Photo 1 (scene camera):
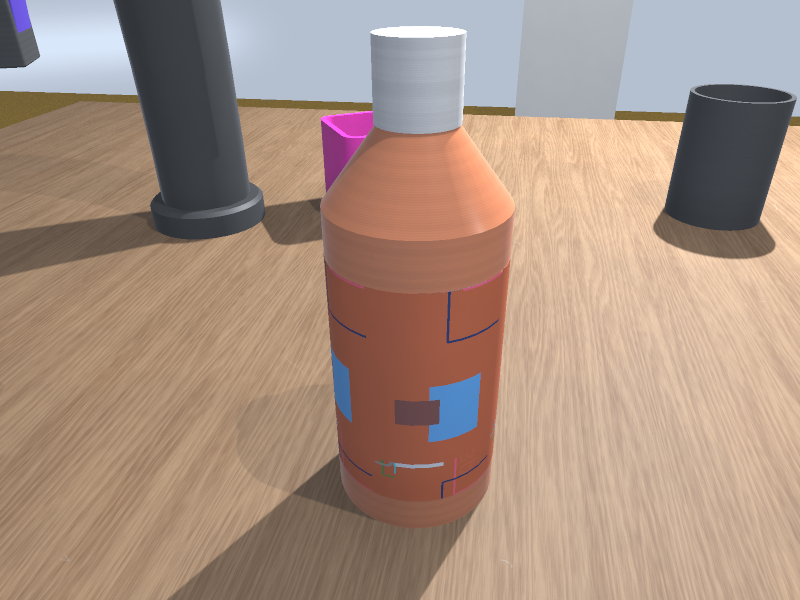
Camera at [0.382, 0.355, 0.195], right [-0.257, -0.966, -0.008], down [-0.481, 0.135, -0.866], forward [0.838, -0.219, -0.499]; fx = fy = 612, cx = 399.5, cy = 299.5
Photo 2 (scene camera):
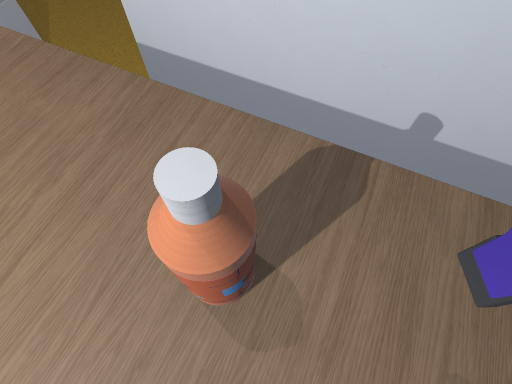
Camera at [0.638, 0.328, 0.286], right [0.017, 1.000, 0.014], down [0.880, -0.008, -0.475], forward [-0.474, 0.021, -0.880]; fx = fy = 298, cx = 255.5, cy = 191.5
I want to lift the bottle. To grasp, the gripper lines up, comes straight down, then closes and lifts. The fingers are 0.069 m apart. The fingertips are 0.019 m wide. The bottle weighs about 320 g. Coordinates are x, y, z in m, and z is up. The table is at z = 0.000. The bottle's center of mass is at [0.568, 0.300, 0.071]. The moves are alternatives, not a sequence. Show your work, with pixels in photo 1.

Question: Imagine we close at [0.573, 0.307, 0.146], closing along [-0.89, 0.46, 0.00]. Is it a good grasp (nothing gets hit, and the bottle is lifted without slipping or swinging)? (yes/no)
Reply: Open fingertips: [363, 156] and [414, 101]
Their height above the table: 0.146 m
Way in: clear.
The fingers overlap it by 0.028 m from their tips.
Width at the pads: 0.027 m
Once gripped, the pads press on it head-on.
Weight: about 320 g
Center of mass: [416, 328], 0.007 m horizontally from the middle of where it's gripped
The pads can hold that.
Answer: yes

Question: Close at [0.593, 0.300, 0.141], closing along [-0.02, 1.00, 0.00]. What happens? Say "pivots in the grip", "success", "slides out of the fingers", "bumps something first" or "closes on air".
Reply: Open fingertips: [299, 132] and [488, 117]
Their height above the table: 0.141 m
Way in: clear.
The fingers overlap it by 0.003 m from their tips.
They meet a corner or a slope.
That's too steep for friction to hold.
Answer: slides out of the fingers
